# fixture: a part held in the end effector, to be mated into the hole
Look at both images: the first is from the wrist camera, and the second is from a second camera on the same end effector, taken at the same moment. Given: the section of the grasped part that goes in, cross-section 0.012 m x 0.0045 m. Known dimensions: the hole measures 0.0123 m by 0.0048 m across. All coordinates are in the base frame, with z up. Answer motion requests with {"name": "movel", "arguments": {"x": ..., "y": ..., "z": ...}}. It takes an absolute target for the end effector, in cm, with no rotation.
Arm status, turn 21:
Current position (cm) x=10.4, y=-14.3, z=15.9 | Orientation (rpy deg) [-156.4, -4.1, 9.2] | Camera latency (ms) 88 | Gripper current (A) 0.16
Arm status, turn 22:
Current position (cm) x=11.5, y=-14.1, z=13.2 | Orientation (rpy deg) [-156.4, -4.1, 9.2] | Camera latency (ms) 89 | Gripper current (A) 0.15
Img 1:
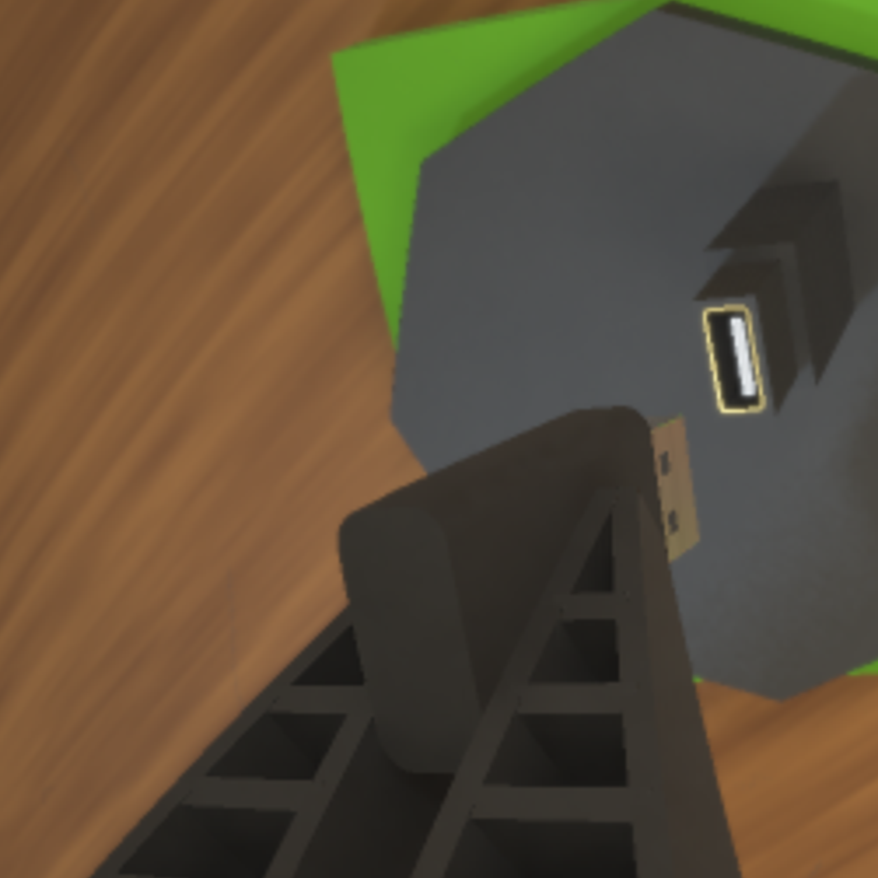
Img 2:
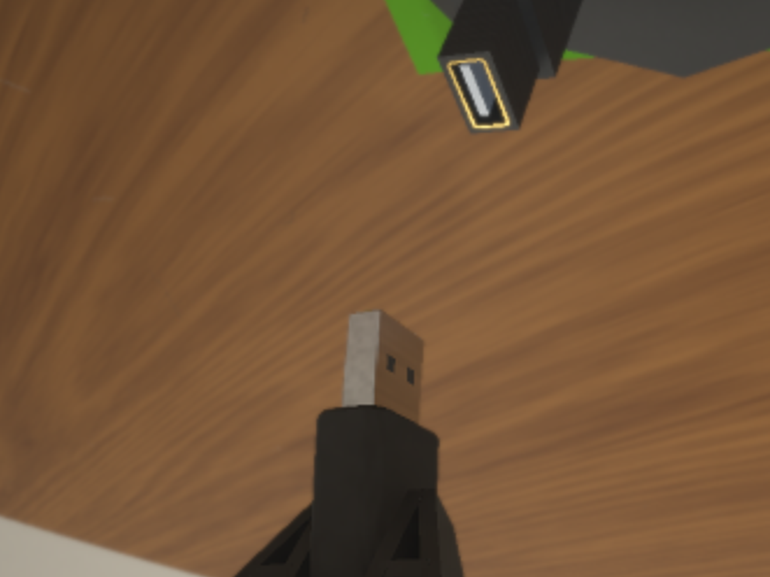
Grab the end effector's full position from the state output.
x=11.5, y=-14.1, z=13.2
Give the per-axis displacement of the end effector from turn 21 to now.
x=1.1, y=0.2, z=-2.7
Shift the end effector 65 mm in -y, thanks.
{"name": "movel", "arguments": {"x": 11.5, "y": -20.6, "z": 13.2}}
